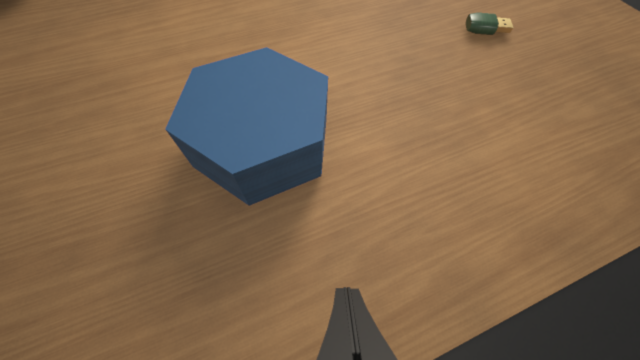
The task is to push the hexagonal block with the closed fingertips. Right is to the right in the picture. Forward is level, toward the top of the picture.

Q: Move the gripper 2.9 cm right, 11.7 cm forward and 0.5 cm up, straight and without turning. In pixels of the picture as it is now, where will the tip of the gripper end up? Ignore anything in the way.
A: (389, 70)

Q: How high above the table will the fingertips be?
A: 2.9 cm

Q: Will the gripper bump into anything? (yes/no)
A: no

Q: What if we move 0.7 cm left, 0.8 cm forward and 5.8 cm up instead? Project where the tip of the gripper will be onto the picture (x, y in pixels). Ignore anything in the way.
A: (333, 226)

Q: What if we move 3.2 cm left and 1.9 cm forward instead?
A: (260, 250)
